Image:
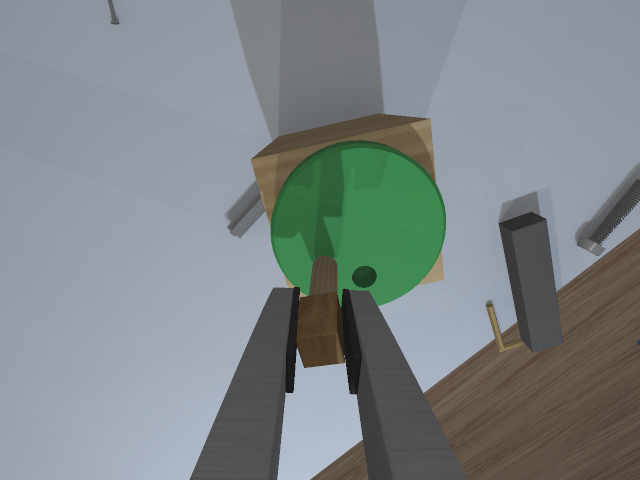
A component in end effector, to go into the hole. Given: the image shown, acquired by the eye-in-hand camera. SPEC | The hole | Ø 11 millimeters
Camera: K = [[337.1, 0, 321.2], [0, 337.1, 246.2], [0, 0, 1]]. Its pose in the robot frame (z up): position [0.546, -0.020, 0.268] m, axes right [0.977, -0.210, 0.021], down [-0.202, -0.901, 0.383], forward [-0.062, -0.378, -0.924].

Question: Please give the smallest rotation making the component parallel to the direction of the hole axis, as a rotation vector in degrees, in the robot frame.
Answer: [-5, 5, 0]

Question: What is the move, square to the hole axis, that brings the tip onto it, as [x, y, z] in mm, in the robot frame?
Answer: [15.7, -10.6, 0.0]

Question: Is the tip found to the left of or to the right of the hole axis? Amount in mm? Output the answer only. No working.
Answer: left, 15.9 mm

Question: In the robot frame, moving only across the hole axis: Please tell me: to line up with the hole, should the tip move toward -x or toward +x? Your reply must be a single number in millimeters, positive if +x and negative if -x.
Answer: 15.7

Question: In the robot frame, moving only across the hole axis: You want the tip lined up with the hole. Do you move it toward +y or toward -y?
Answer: -y

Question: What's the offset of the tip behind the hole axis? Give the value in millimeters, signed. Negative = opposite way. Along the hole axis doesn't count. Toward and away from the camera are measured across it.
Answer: -10.3

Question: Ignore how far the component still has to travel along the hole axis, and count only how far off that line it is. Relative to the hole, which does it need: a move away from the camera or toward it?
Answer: away

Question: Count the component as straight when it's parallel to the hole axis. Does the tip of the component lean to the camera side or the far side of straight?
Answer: It leans to the camera side, by 5°.

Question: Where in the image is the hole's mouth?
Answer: [364, 276]

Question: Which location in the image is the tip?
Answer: [325, 266]

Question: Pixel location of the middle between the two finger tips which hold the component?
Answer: [320, 303]

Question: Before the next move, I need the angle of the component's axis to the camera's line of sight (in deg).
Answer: 32°

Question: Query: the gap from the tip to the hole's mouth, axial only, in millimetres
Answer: 3.9 mm

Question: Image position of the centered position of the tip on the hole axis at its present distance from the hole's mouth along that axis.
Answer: [365, 281]

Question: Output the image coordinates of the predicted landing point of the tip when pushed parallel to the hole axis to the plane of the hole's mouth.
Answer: [324, 262]
